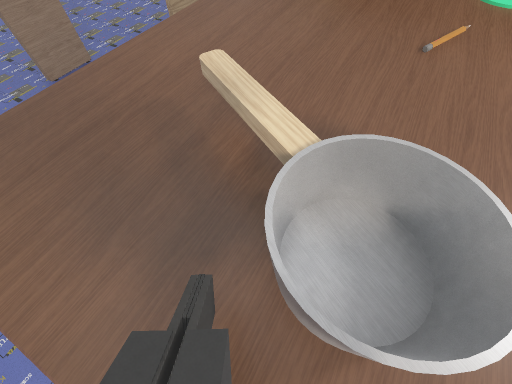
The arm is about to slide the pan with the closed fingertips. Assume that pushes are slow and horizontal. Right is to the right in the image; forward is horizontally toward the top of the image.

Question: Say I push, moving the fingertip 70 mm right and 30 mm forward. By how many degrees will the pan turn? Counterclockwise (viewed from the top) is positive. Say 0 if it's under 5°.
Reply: 0

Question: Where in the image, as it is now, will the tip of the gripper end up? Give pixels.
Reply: [337, 234]

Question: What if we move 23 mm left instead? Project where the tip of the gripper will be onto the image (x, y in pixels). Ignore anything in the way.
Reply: [155, 293]
